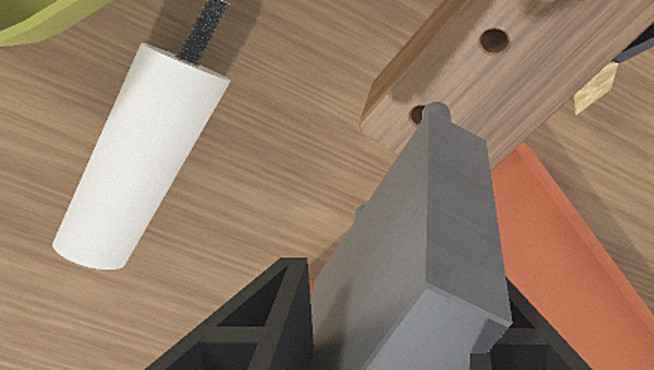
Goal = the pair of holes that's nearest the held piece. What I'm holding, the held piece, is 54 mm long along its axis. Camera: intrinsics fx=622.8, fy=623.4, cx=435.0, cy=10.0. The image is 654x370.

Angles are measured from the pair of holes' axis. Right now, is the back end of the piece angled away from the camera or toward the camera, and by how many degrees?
Toward the camera, 9 degrees
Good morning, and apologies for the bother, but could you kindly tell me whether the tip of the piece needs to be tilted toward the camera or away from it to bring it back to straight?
Toward
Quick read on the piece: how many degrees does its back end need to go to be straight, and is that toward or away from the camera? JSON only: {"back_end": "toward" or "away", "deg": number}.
{"back_end": "away", "deg": 9}
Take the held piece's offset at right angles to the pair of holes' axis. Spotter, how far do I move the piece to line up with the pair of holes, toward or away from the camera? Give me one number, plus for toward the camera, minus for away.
+5 mm
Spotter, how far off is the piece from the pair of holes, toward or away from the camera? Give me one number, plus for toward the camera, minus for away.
-5 mm
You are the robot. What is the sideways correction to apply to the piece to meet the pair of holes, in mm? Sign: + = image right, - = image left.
+9 mm
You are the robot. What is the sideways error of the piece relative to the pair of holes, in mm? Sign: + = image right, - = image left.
-9 mm
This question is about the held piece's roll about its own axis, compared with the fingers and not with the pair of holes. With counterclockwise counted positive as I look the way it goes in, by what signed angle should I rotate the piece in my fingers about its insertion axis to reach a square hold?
31°
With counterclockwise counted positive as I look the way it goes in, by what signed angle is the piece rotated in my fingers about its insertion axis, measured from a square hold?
-31°
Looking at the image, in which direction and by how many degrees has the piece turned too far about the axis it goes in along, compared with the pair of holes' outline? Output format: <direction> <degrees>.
counterclockwise 6
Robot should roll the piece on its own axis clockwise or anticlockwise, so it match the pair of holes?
clockwise
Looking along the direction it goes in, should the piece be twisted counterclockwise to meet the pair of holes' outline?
No.
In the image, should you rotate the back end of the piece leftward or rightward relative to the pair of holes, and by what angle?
Leftward, 4°
